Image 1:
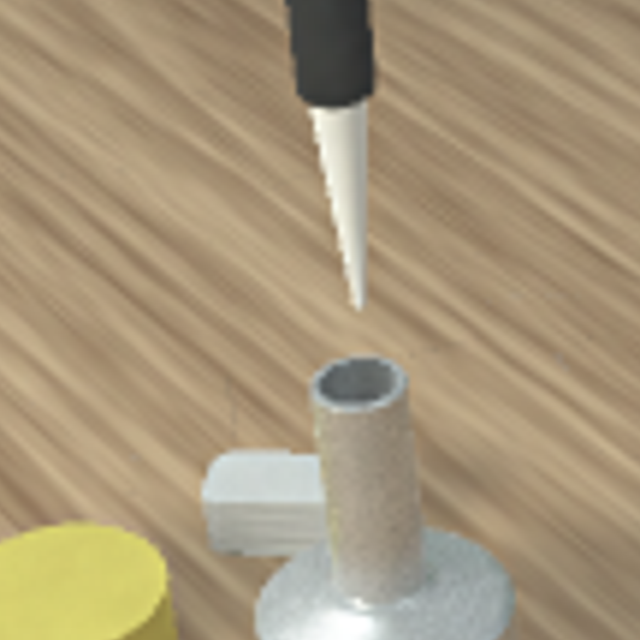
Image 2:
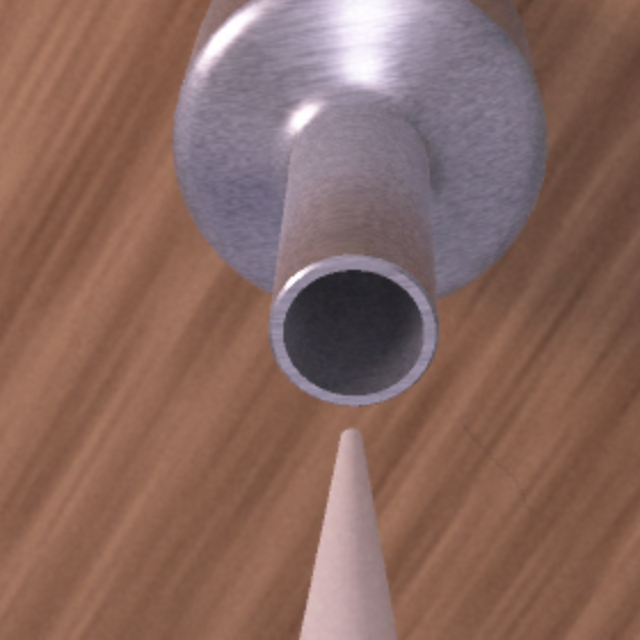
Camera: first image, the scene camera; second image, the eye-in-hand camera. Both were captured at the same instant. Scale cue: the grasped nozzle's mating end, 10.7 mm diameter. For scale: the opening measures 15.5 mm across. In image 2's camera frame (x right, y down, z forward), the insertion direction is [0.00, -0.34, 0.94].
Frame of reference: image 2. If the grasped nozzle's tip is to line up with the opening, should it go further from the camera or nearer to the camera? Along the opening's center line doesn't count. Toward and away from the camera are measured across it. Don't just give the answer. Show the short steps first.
Image 2: leading end at (351, 437), opening at (353, 333)
Image 1: leading end at (360, 306), opening at (358, 381)
Let g be the gap along the axis, d the offset away from image 2's camera, and s the offset to the right in image 2
s ≈ 0.1 mm
In image 2 it looks 10.3 mm out along the axis: 0.48 g + 0.88 d = 10.3
In image 1 it looks 13.8 mm out along the axis: 0.84 g - 0.3 d + 0.46 s = 13.8
Solving: g = 17.2 mm, d = 2.3 mm
Answer: Nearer
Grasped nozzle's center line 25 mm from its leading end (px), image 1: (347, 188)
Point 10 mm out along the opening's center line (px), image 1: (353, 337)
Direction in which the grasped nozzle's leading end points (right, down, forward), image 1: [0.10, 0.82, 0.57]
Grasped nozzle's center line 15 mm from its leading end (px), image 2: (350, 525)
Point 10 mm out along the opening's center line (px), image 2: (352, 380)
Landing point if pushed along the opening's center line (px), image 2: (354, 352)
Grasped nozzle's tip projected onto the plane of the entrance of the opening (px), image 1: (369, 383)

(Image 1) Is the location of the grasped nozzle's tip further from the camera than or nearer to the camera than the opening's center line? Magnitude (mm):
1.2 mm nearer
